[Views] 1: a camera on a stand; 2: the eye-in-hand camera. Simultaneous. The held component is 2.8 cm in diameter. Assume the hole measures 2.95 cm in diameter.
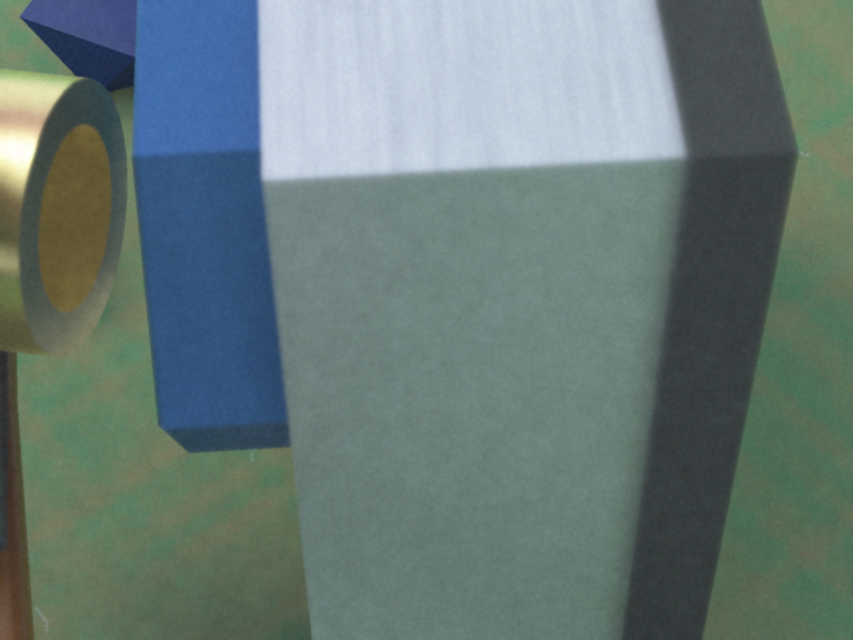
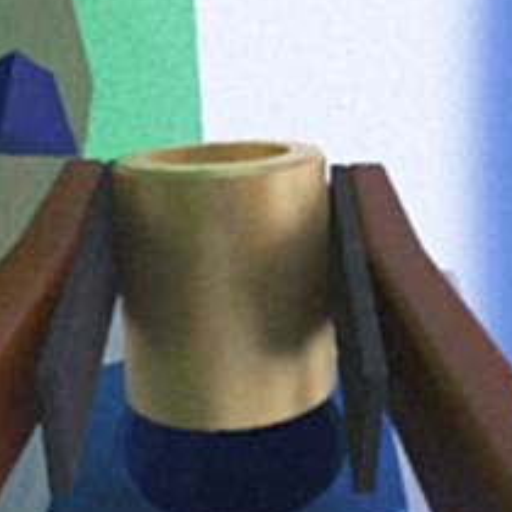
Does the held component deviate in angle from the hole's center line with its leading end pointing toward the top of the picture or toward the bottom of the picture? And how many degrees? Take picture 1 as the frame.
9.5° down

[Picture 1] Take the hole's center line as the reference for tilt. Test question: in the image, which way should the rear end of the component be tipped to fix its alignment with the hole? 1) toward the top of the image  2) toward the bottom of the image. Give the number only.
2

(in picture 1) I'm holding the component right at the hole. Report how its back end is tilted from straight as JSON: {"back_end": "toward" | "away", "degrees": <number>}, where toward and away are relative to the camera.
{"back_end": "away", "degrees": 14.0}

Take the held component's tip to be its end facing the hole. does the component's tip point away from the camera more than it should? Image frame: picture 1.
no

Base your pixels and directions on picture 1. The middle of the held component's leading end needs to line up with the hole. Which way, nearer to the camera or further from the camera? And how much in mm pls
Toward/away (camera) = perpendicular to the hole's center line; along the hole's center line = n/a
0.3 mm nearer
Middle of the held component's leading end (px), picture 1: (76, 218)
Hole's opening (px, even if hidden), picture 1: (162, 216)
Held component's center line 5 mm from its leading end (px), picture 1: (29, 213)
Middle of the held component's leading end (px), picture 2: (231, 380)
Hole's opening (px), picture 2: (232, 432)
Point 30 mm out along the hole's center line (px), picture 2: (233, 243)
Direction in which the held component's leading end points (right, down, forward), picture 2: [0.05, 0.99, 0.09]
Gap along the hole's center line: 8.6 mm
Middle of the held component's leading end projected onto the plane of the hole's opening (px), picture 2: (231, 430)
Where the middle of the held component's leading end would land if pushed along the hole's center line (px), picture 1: (162, 214)

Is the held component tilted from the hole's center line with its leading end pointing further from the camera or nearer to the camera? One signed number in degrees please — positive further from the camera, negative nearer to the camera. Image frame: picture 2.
-16.5

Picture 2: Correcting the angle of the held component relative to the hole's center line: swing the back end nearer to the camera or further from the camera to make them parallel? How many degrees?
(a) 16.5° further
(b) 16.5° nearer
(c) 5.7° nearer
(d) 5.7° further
b

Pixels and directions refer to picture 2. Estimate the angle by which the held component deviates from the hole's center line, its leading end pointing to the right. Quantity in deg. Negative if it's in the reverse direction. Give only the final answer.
3.5

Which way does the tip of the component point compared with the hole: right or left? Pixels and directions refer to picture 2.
Right
